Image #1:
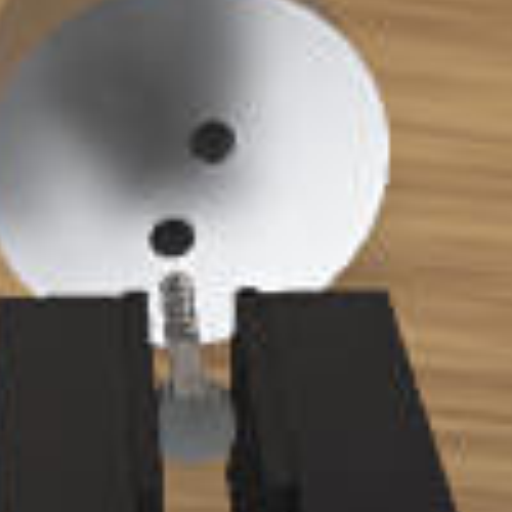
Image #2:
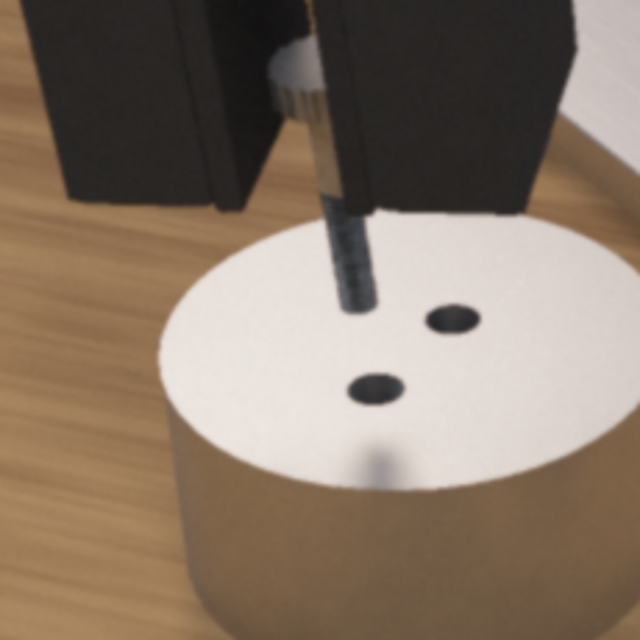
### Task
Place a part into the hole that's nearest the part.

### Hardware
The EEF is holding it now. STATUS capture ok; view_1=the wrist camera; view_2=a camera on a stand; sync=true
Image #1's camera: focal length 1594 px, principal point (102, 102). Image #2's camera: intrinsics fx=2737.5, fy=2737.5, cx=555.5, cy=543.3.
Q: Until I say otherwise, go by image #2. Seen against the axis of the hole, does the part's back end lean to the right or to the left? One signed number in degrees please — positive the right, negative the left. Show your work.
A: Leading end at (359, 305)
20 mm back along its center line: (319, 63)
If it were straight, that would be at (339, 54)
The difference has a component of 21.2 px to the left
At about 14.95 px/mm, that's 21.2 / 14.95 = 1.4 mm
Its back end leans asin(1.4 / 20) = 4° that way, so its leading end points to the right
So: -4
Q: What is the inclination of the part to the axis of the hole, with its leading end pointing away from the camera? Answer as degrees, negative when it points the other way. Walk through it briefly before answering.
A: If it were straight, the part would be seen about 57° from end-on
It's seen about 55° from end-on
Its back end leans 57 - 55 = 2° nearer to the camera, so its leading end points further from the camera
So: 2
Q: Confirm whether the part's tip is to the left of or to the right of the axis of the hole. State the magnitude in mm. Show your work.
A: Leading end at (359, 305), hole at (375, 389)
Gap along the axis ≈ 7.5 mm
Pushed straight in, it lands at (366, 391)
Its miss has a component of 9.8 px to the left
Scale that way ≈ 13.65 px/mm
Offset = 9.8 / 13.65 = 0.7 mm
So: left, 0.7 mm
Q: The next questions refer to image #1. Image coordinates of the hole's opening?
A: (172, 238)
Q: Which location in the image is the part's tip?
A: (175, 284)
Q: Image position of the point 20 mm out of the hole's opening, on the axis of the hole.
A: (202, 358)
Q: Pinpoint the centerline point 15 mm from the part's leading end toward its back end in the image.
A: (188, 389)
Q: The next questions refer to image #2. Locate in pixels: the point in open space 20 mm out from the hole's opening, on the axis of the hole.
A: (357, 150)
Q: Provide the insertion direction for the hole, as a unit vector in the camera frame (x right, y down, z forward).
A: [0.02, 0.79, 0.62]
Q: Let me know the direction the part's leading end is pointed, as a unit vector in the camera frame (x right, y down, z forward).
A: [0.09, 0.75, 0.65]
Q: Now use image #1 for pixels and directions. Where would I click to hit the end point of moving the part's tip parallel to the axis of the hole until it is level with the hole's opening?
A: (166, 242)
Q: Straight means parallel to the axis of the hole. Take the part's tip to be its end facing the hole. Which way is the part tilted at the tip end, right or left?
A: Right
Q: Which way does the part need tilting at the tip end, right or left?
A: Left
